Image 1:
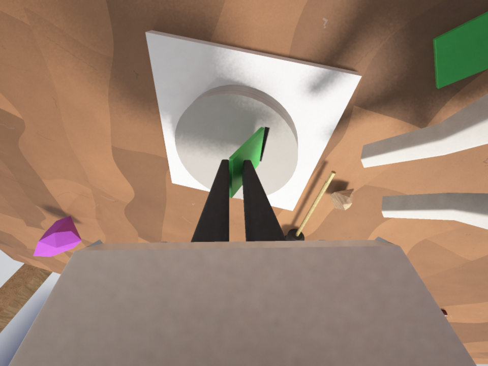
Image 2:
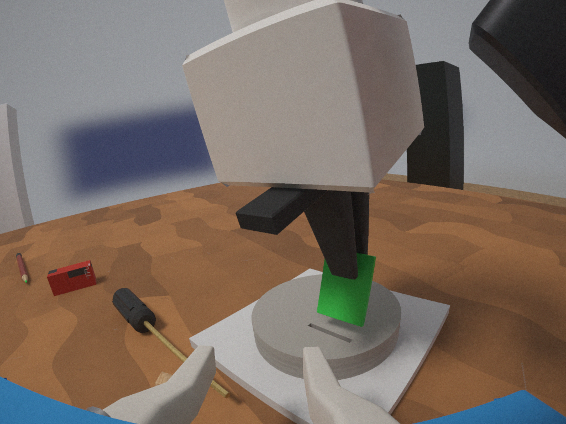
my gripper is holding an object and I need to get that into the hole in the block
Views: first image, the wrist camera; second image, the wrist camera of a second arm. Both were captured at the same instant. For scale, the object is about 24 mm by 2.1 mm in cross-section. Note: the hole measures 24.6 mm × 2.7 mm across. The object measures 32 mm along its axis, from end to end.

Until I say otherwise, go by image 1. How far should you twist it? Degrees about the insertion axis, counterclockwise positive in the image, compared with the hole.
-4
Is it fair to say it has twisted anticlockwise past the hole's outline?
Yes
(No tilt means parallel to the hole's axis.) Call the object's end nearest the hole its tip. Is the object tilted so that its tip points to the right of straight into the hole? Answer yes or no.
yes
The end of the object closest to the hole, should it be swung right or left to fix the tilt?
It should be swung left.
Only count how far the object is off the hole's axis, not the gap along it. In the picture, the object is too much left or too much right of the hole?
Too much left
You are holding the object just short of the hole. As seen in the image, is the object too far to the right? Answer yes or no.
No
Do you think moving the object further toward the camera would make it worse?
Yes
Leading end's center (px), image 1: (260, 146)
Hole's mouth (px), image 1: (262, 145)
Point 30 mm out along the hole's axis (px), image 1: (256, 178)
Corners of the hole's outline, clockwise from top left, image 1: (265, 126), (269, 127), (261, 161), (257, 160)
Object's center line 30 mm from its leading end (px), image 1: (232, 177)
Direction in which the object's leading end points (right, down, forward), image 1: [0.48, -0.59, 0.65]
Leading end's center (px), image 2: (339, 319)
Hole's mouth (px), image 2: (329, 332)
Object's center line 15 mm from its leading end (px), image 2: (344, 288)
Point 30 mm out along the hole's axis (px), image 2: (328, 278)
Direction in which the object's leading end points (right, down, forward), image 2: [-0.12, 0.99, 0.03]
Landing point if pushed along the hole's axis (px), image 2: (339, 333)
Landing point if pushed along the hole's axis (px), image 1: (262, 138)
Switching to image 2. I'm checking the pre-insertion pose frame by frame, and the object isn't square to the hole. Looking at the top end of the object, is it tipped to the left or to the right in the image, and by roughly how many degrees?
To the right, about 10°
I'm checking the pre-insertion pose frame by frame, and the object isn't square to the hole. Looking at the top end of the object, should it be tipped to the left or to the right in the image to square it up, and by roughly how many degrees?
To the left, about 10°
